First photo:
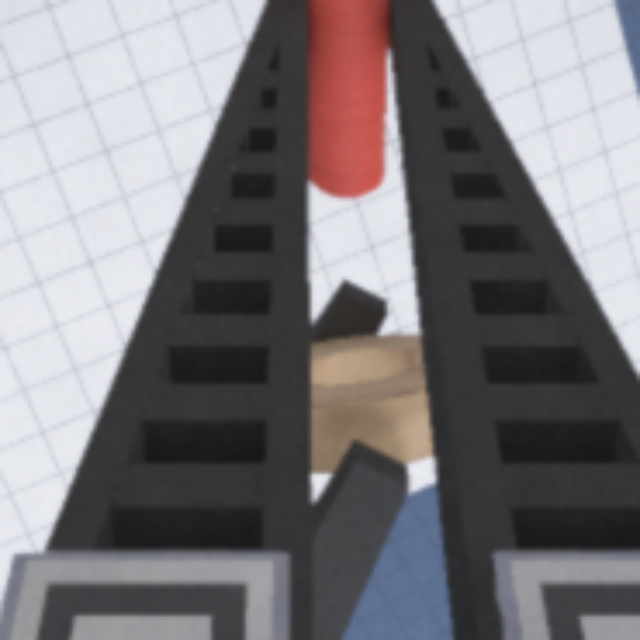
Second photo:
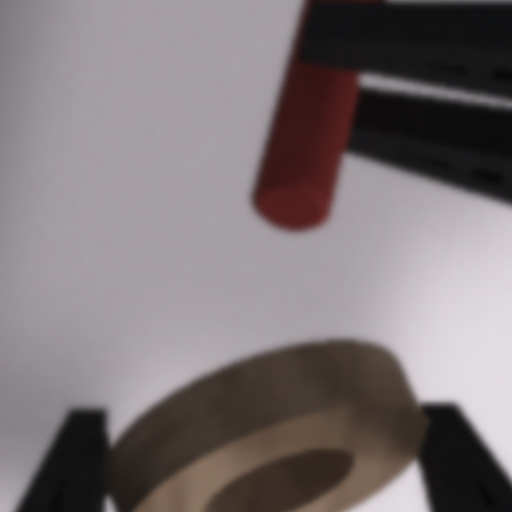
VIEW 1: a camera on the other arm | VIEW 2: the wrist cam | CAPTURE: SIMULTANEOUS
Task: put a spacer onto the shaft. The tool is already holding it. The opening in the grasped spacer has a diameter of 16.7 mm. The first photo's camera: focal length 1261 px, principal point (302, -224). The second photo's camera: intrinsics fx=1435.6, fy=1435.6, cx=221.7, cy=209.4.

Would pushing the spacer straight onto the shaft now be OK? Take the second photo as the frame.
Not yet. Swing the spacer's back end 32° left and 4° towards the camera, pivoting on its leading end. Then push it straight on.
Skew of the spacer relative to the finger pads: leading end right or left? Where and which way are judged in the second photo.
left
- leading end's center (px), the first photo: (355, 366)
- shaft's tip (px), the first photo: (346, 179)
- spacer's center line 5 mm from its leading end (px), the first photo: (360, 407)
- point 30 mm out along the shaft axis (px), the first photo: (343, 367)
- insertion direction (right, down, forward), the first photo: [0.00, -0.94, -0.34]
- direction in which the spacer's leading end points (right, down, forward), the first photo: [-0.12, -0.97, 0.21]
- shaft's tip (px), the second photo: (289, 210)
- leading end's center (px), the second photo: (253, 424)
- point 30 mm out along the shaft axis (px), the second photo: (236, 427)
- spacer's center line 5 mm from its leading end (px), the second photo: (270, 466)
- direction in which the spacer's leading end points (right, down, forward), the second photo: [-0.33, -0.80, 0.51]
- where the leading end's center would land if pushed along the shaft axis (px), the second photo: (301, 221)
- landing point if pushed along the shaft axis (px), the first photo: (358, 187)
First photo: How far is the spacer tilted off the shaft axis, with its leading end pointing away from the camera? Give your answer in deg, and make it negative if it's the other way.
31
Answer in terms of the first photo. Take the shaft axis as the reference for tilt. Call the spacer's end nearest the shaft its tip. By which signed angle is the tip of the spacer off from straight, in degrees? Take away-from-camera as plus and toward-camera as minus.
+31°
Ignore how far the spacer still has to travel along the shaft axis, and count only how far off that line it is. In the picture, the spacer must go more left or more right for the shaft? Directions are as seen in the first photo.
More left
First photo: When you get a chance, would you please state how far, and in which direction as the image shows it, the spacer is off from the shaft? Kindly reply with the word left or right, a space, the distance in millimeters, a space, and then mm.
right 2 mm
